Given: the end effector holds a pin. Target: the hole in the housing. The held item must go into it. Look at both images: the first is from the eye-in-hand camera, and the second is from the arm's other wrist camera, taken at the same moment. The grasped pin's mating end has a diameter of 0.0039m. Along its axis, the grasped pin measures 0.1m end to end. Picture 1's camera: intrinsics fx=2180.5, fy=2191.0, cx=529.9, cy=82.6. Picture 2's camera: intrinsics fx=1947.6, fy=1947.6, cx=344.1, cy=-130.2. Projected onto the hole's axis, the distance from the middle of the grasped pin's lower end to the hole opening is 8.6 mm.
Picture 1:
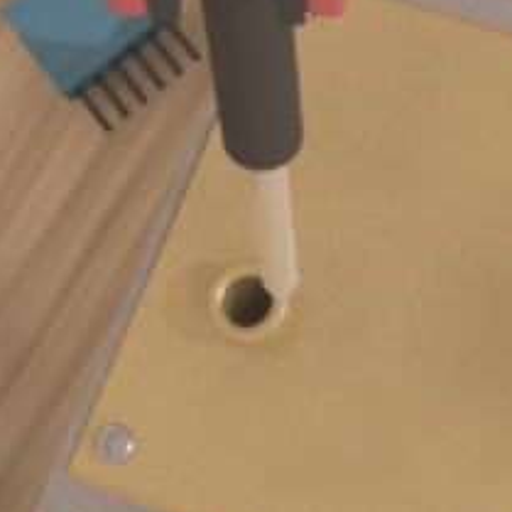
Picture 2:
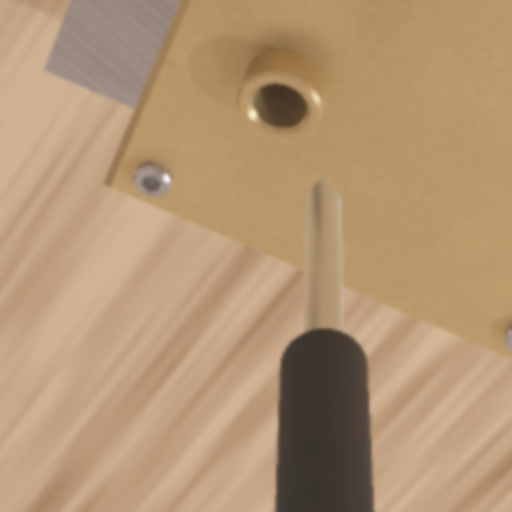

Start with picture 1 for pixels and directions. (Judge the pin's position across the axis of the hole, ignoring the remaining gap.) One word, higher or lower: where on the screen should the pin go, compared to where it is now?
higher
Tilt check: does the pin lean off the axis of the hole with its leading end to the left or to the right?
left
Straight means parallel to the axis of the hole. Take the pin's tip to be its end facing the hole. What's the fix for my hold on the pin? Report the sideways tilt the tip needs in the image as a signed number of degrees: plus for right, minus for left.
11°
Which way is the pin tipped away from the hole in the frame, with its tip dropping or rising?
dropping
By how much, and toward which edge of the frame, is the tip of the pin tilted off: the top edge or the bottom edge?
13° toward the bottom edge
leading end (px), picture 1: (282, 301)
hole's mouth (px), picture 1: (245, 300)
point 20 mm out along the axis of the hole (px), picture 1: (198, 261)
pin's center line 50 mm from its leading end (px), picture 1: (256, 82)
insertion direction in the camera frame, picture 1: [0.14, 0.31, 0.94]
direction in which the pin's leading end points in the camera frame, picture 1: [-0.05, 0.51, 0.86]
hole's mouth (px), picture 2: (278, 108)
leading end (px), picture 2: (322, 177)
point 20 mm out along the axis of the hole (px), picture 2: (240, 219)
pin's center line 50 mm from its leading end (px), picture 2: (324, 432)
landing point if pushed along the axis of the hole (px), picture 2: (336, 131)
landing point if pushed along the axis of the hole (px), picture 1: (300, 316)
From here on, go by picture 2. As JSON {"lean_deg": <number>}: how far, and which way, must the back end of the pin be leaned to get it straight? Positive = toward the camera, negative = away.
{"lean_deg": -15}
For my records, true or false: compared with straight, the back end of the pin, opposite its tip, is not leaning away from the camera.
True
